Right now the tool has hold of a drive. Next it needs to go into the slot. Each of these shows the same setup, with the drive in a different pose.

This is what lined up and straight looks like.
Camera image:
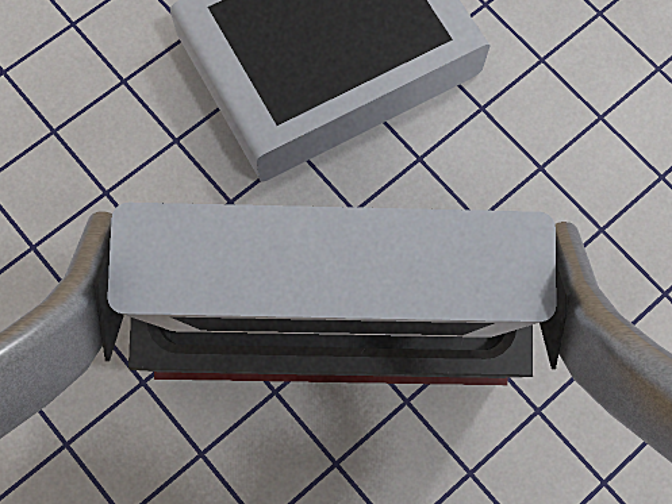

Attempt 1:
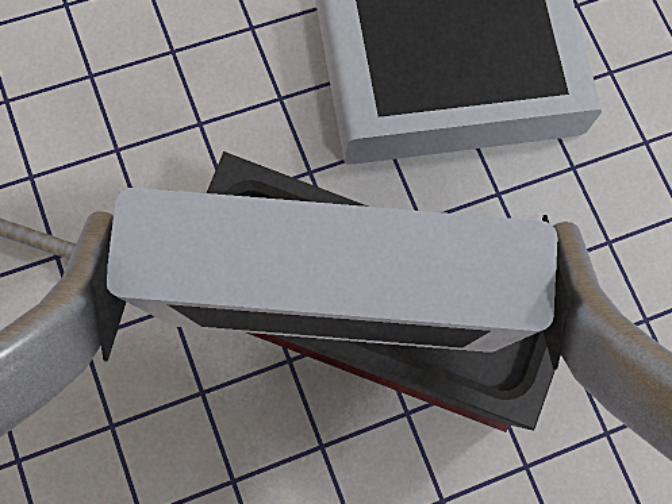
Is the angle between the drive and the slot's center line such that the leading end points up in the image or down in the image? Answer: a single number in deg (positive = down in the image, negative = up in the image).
2

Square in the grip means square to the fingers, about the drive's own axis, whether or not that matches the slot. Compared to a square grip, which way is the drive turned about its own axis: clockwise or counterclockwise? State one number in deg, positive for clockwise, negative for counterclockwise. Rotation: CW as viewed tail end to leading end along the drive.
4

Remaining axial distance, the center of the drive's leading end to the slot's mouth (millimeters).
Can't tell exactly when looking along the axis: roughly 7 to 28 mm. A side view would help.

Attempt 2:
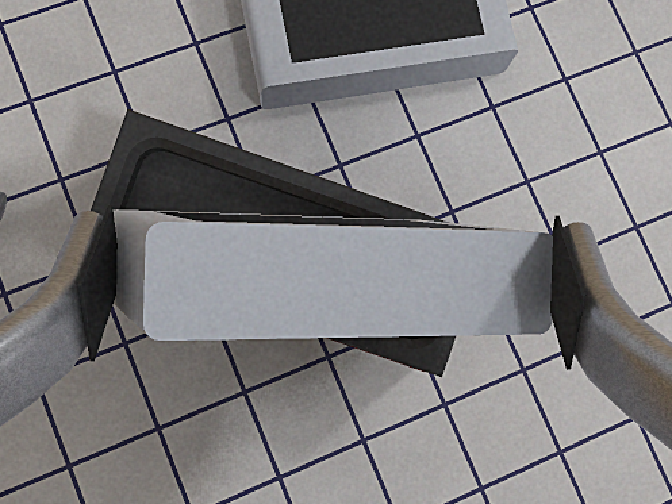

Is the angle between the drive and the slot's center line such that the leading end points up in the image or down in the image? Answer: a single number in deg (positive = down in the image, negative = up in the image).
-6

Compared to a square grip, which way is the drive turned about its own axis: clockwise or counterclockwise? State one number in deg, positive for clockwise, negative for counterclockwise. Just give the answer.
1

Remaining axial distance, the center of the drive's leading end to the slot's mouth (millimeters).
Can't tell exactly when looking along the axis: roughly 11 to 32 mm. A side view would help.

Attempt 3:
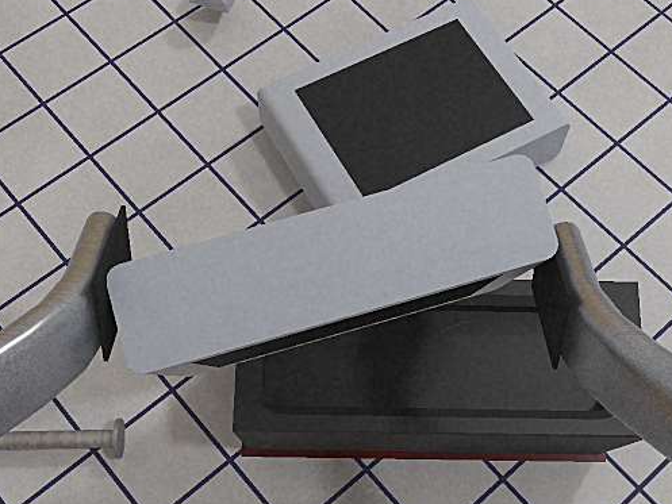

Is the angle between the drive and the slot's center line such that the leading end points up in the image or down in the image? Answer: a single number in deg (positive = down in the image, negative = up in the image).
-9

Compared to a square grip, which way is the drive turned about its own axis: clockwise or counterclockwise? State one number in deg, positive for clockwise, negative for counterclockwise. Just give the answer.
-17

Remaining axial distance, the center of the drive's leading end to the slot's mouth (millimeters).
Can't tell exactly when looking along the axis: roughly 1 to 22 mm. A side view would help.

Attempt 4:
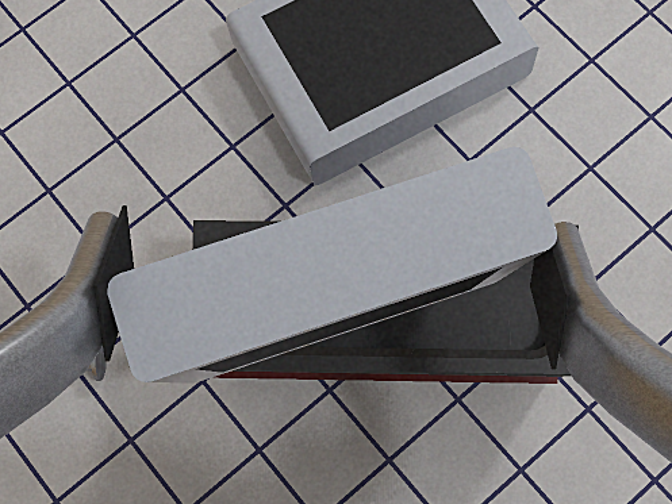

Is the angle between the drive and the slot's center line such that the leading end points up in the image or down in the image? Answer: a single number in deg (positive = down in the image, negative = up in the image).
0

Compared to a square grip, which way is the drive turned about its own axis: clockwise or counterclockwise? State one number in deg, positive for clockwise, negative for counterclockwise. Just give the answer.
-20

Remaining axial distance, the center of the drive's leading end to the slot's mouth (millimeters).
Can't tell exactly when looking along the axis: roughly 8 to 29 mm. A side view would help.

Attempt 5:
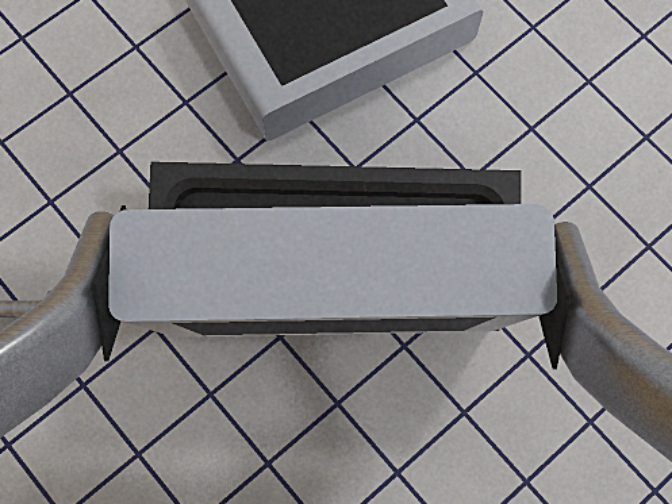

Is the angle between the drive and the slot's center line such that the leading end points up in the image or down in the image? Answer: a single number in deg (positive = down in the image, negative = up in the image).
0

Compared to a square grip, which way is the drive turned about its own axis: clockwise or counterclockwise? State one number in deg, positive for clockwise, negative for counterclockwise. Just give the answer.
-2

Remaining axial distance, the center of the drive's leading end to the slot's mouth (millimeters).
Can't tell exactly when looking along the axis: roughly 14 to 36 mm. A side view would help.
